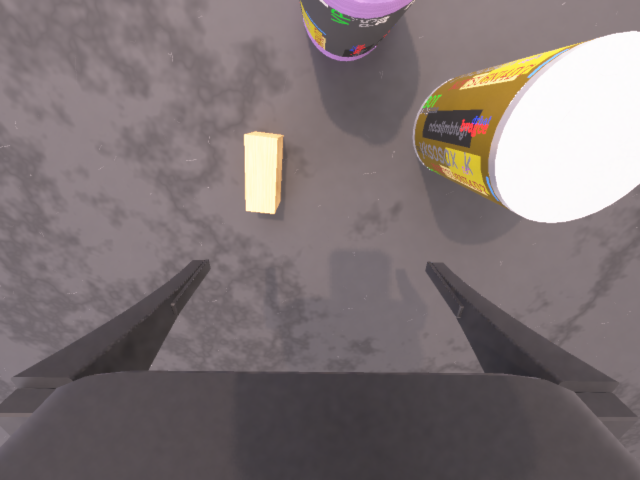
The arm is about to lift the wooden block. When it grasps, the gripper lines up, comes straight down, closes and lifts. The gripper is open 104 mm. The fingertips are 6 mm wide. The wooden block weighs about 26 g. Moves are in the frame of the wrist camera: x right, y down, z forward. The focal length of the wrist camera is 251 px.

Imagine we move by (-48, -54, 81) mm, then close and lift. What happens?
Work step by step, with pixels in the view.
Open fingertips: (195, 186) and (324, 188)
Their height above the table: 24 mm
Way in: clear.
The fingers overlap it by 9 mm from their tips.
Width at the pads: 23 mm
Once gripped, the pads press on it about 5° from head-on.
Weight: about 26 g
Center of mass: (264, 172), 10 mm horizontally from the middle of where it's gripped
The pads can hold that.
Answer: It's held firmly, and lifts cleanly.
